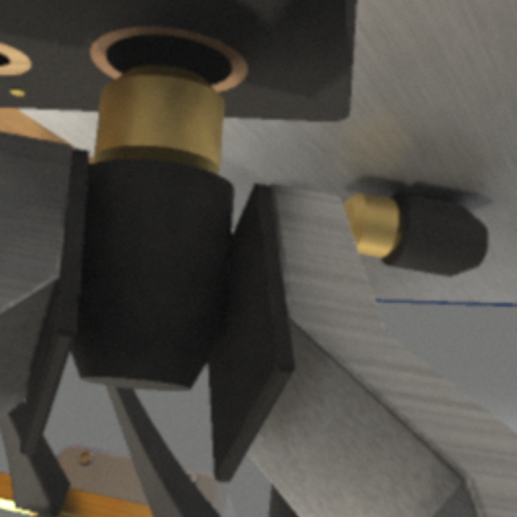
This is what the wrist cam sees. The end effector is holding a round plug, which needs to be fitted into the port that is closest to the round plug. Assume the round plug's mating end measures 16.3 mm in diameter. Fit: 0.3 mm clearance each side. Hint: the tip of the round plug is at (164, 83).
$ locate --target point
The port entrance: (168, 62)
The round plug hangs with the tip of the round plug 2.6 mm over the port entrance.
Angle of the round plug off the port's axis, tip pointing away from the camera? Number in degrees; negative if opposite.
0
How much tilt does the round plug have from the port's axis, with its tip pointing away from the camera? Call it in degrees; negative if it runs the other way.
0
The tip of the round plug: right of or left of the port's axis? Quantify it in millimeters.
left, 0.2 mm
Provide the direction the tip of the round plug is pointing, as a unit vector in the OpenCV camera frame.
[0.09, -0.94, 0.33]
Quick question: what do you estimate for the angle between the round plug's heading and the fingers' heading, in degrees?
32 degrees
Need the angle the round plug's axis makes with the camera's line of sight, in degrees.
68 degrees
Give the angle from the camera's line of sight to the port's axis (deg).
66 degrees
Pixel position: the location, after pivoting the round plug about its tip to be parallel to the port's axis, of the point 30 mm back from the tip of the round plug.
(133, 308)
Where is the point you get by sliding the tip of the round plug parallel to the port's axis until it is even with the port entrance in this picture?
(166, 65)
